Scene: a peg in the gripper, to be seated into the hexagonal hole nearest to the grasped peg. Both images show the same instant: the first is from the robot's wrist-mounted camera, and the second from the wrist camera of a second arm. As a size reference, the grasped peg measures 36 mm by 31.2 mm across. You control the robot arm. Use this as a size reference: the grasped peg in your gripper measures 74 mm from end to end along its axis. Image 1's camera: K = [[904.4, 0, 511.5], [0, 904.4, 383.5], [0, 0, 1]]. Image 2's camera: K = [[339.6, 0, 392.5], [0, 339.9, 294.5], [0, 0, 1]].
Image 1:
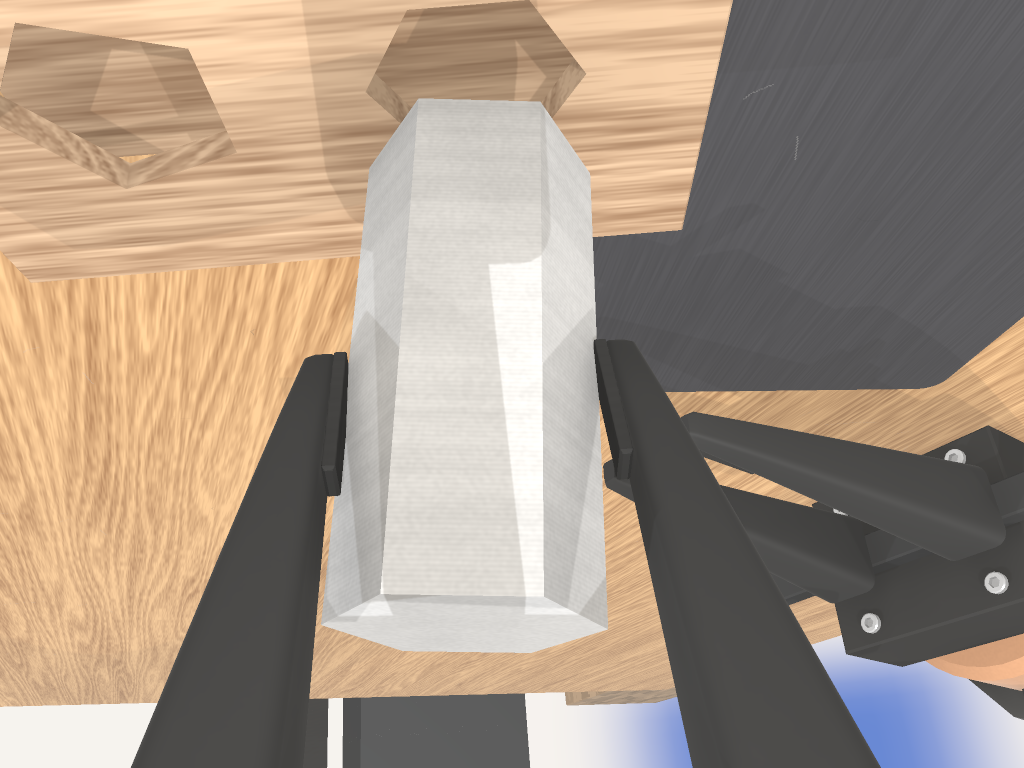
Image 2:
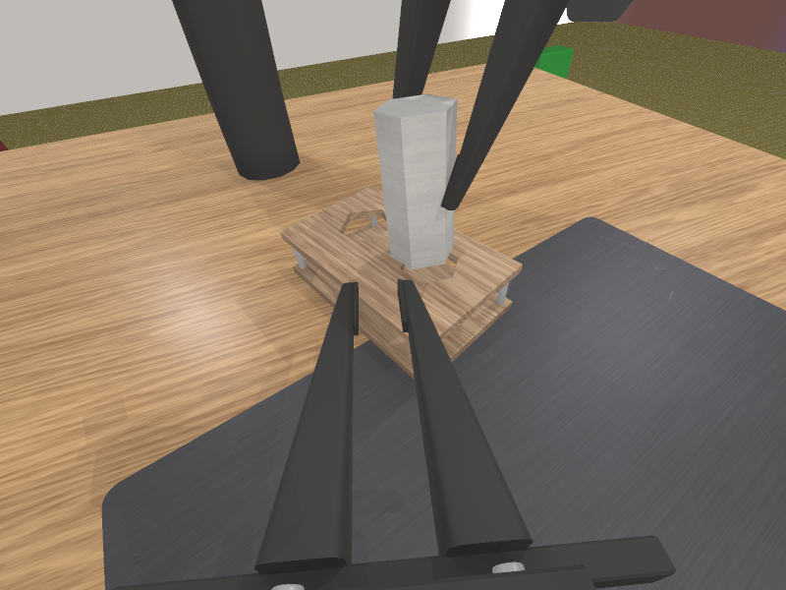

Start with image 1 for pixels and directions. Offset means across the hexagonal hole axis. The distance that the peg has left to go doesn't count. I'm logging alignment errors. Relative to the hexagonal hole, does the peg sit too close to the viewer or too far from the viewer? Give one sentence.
It sits too far from the viewer.
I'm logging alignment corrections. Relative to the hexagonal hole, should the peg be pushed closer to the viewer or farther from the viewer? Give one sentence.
It should be pushed closer to the viewer.
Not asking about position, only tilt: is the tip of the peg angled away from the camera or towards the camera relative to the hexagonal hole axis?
Away
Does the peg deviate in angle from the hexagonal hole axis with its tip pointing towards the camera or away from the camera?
Away
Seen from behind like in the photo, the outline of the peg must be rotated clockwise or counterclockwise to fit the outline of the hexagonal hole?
counterclockwise
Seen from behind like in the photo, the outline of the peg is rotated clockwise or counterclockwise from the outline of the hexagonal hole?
clockwise
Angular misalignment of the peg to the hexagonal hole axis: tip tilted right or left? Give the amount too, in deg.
5° right
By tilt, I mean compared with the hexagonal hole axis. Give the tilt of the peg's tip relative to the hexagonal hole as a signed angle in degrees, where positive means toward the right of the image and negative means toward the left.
+5°
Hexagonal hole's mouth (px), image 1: (475, 82)
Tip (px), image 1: (480, 170)
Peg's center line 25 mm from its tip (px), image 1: (475, 300)
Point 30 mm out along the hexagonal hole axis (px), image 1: (486, 234)
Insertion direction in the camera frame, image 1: [-0.07, -0.90, 0.44]
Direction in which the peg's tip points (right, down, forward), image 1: [0.01, -0.89, 0.46]
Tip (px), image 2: (422, 250)
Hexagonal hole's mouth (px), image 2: (429, 263)
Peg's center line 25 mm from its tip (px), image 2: (420, 210)
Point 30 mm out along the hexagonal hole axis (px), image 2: (430, 220)
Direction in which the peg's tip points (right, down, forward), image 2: [0.09, 0.74, 0.67]
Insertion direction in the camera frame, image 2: [0.06, 0.68, 0.73]
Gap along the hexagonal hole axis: 13.2 mm
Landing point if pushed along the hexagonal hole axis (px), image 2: (422, 267)
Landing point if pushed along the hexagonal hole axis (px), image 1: (475, 108)
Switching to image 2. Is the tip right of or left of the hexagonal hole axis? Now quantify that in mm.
4.4 mm left
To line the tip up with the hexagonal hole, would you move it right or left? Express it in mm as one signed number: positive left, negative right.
-4.4
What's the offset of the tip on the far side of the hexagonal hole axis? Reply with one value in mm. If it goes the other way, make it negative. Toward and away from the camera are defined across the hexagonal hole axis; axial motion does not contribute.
-4.0
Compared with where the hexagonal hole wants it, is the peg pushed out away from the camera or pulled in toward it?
Pulled in
